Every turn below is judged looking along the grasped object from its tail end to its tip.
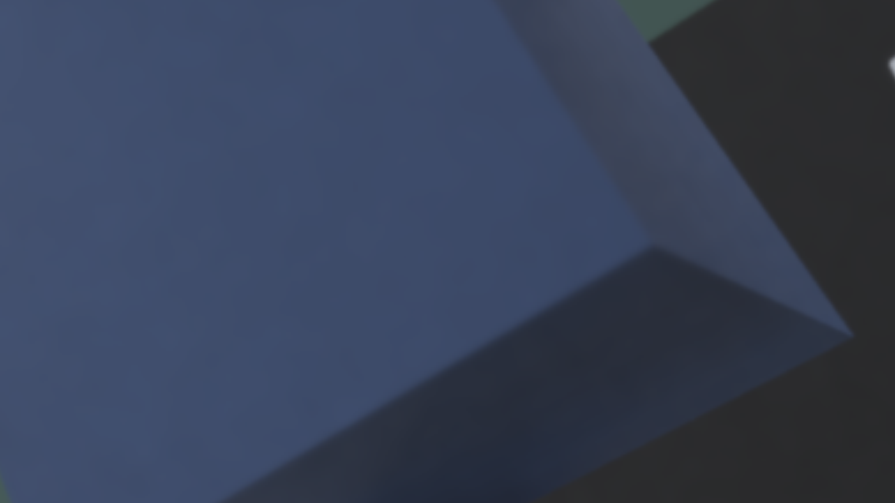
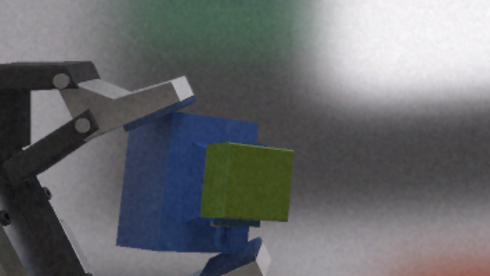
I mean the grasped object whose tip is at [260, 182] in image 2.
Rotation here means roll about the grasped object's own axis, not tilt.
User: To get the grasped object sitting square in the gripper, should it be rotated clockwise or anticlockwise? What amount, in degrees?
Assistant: Clockwise, 31°
